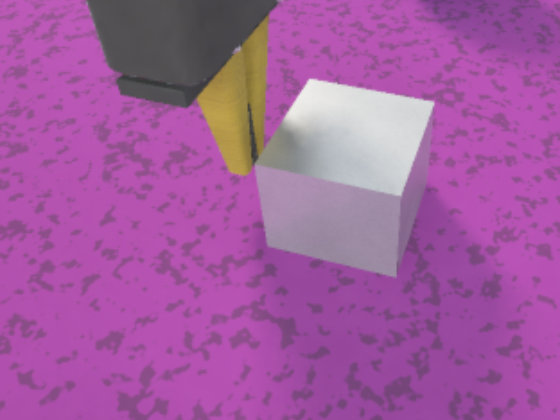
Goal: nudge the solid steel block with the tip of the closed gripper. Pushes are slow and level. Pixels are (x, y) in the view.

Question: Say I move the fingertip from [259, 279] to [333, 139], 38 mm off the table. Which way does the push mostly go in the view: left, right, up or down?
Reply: up

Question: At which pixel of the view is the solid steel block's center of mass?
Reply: [351, 174]

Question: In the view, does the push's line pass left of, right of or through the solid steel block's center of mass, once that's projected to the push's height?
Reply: Left of it

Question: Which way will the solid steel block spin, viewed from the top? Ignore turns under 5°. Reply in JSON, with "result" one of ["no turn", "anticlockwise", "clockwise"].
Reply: {"result": "clockwise"}
